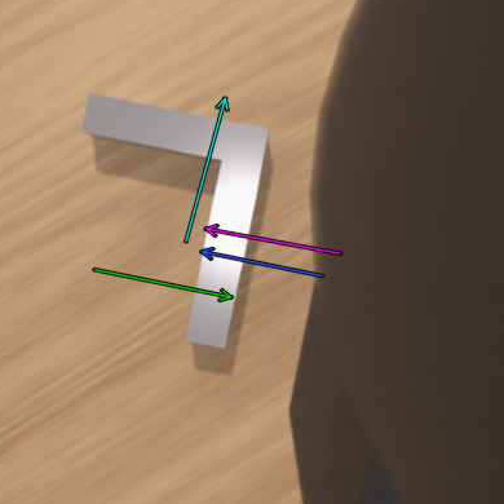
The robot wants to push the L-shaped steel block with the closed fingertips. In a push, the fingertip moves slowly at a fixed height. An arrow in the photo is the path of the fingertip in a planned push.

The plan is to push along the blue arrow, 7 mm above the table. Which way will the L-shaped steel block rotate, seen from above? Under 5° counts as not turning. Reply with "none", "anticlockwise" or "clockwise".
clockwise
